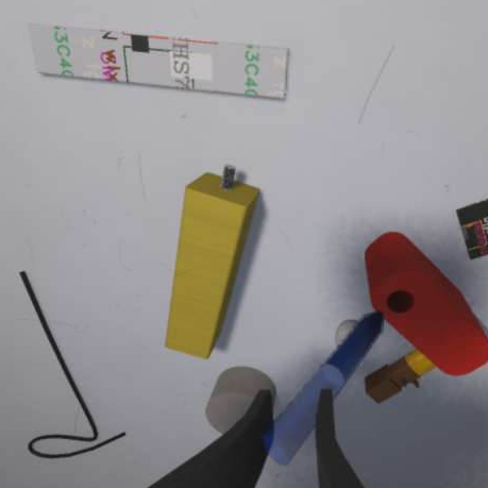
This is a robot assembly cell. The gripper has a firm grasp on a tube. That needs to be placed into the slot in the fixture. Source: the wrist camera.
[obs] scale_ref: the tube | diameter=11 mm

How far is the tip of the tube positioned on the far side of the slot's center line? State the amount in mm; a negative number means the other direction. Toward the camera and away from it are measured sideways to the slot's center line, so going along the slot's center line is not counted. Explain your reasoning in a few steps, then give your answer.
Leading end at (381, 312), slot at (400, 301)
Gap along the axis ≈ 2.1 mm
Pushed straight in, it lands at (380, 310)
Its miss has a component of 4.7 px away from the camera
Scale that way ≈ 1.77 px/mm
Offset = 4.7 / 1.77 = 2.7 mm
So: 2.7

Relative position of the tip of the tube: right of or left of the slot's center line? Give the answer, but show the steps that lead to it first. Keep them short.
Leading end at (381, 312), slot at (400, 301)
Gap along the axis ≈ 2.1 mm
Pushed straight in, it lands at (380, 310)
Its miss has a component of 21.2 px left
Scale that way ≈ 2.16 px/mm
Offset = 21.2 / 2.16 = 9.8 mm
So: left

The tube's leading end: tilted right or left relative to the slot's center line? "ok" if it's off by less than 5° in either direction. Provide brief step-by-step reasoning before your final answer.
Leading end at (381, 312)
50 mm back along its center line: (324, 385)
If it were straight, that would be at (397, 403)
The difference has a component of 69.2 px left
At about 2.84 px/mm, that's 69.2 / 2.84 = 24.4 mm
Its tail end leans asin(24.4 / 50) = 29° that way, so its leading end points right
So: right
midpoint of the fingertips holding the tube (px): (297, 412)
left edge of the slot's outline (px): (386, 304)
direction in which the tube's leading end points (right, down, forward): [0.58, -0.36, 0.73]
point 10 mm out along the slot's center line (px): (404, 315)
